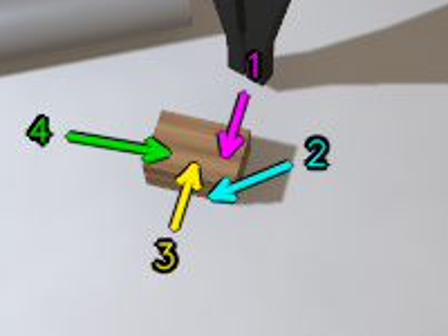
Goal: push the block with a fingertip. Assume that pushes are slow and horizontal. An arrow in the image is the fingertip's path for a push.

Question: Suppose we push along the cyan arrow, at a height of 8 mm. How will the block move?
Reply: It slides, and turns clockwise by about 35° (seen from above).
